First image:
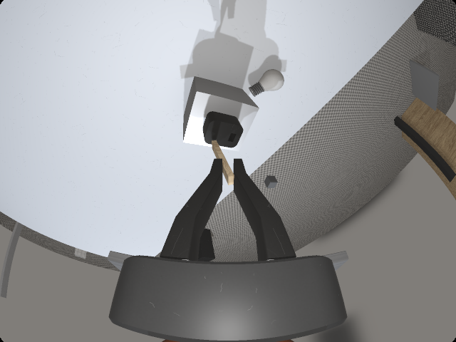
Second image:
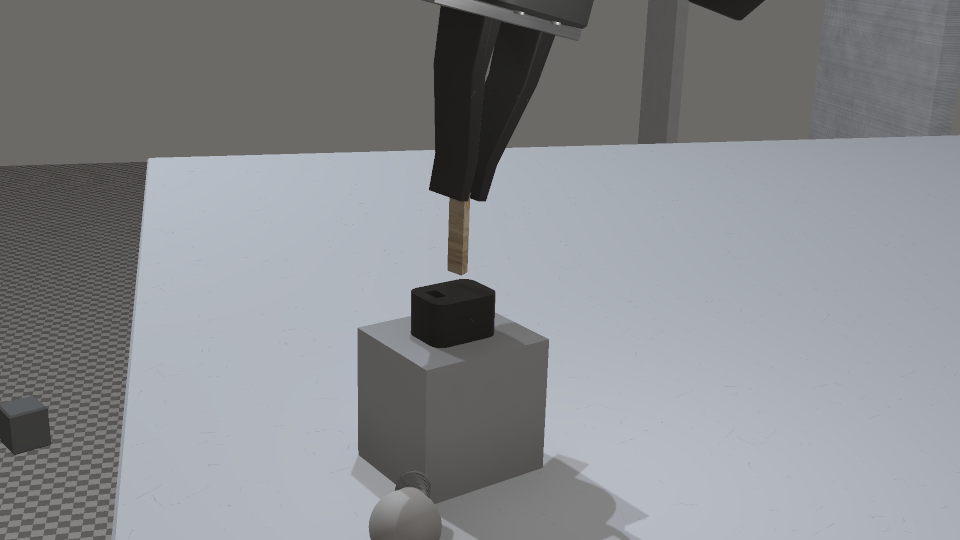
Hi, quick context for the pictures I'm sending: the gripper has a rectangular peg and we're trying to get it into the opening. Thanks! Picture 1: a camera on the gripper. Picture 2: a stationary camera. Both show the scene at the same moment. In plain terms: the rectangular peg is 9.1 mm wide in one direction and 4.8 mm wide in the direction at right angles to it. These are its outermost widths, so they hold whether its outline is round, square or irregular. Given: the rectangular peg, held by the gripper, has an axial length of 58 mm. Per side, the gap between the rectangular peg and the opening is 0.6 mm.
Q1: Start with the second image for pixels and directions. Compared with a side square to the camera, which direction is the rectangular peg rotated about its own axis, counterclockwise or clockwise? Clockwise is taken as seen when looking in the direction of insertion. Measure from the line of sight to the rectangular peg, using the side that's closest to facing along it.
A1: Clockwise
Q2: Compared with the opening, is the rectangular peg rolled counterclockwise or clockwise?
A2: Counterclockwise
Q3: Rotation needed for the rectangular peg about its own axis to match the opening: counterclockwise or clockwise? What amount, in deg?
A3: Clockwise, 19°
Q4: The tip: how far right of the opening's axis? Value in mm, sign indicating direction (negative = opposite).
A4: 10.6
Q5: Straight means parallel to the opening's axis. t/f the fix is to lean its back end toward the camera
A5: false
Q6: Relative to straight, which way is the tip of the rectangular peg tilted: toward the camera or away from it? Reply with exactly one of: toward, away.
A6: away
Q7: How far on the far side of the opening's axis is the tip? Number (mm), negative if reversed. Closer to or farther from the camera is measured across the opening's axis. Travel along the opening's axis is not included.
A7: 17.4
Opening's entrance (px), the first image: [232, 137]
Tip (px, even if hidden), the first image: [213, 144]
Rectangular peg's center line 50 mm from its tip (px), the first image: [228, 174]
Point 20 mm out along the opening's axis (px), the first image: [236, 148]
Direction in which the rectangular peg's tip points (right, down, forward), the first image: [-0.30, -0.61, 0.74]
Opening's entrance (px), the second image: [435, 294]
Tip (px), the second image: [457, 272]
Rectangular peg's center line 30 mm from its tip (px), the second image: [459, 217]
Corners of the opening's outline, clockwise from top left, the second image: [424, 292], [435, 290], [446, 296], [436, 298]
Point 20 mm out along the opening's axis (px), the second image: [436, 255]
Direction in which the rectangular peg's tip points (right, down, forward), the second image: [-0.04, 0.90, 0.43]
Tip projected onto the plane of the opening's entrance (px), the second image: [457, 283]
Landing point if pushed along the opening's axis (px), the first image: [213, 140]
